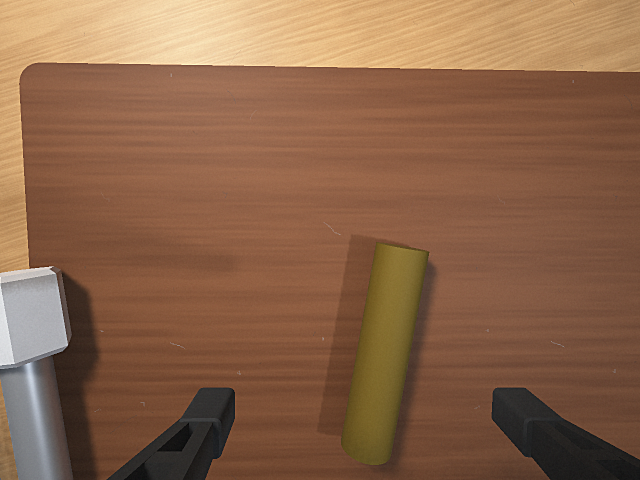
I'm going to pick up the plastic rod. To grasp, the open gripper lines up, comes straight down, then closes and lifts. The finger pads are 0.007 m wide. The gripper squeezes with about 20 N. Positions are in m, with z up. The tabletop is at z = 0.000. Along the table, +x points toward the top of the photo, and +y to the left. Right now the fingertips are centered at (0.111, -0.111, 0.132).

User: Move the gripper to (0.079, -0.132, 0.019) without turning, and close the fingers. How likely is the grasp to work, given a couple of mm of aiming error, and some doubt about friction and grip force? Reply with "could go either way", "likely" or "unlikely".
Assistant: could go either way

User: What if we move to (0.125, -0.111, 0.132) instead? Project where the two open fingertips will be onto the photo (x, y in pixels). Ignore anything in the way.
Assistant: (234, 352) and (493, 352)

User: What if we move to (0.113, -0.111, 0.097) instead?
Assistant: (255, 346) and (444, 347)

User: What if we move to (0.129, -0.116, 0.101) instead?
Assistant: (267, 306) and (462, 307)

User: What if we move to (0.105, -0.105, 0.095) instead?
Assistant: (238, 367) and (423, 368)

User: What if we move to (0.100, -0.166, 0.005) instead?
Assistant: (366, 311) and (474, 312)

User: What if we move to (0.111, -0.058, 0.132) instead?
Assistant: (32, 406) and (295, 406)

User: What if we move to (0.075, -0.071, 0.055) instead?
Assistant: (188, 391) and (329, 391)

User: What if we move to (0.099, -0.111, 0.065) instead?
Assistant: (267, 351) and (417, 352)
